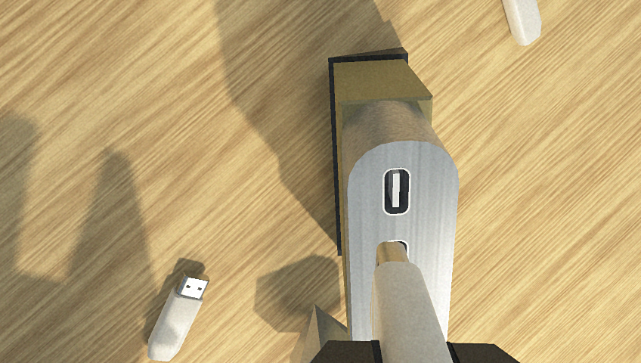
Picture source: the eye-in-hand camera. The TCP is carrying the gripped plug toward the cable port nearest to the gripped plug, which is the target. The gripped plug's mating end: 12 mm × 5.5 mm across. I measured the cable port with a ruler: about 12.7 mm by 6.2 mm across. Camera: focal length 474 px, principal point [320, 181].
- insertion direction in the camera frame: [0.00, -0.43, 0.90]
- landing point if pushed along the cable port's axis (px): [373, 196]
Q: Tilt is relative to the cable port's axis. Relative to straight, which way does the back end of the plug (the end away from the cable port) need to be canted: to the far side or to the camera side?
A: Far side
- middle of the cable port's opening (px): [396, 192]
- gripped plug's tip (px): [389, 268]
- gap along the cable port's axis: 30.8 mm
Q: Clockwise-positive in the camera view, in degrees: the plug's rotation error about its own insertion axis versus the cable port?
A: 5°
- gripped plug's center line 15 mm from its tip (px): [399, 313]
